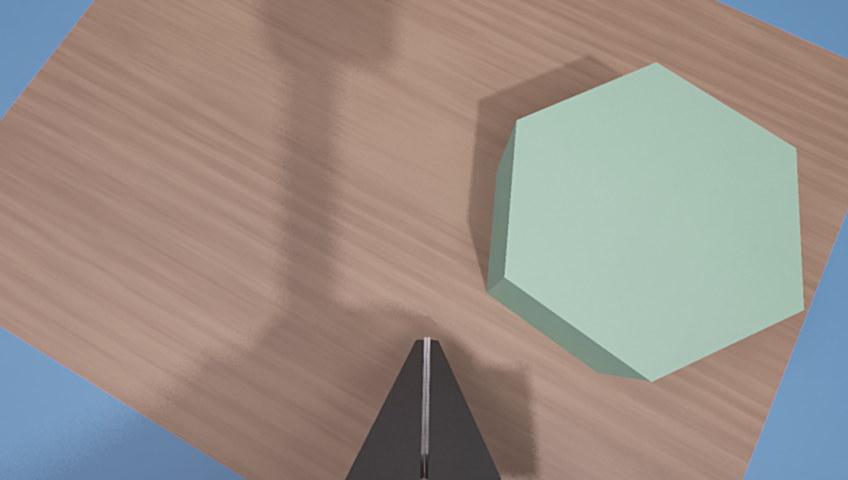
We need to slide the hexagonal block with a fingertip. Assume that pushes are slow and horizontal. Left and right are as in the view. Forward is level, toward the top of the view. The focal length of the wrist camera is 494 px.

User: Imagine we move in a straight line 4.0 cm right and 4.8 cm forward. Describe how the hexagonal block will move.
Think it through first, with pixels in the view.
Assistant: The push goes from (426, 348) to (560, 185).
In the view, it goes mostly up.
The center of mass is at (624, 228). Projected to the push's height, it's at (612, 235).
The push's line passes left of the center of mass.
Pushing up, left of the center of mass, turns it clockwise.
Answer: It slides, and turns clockwise by about 30° (seen from above).
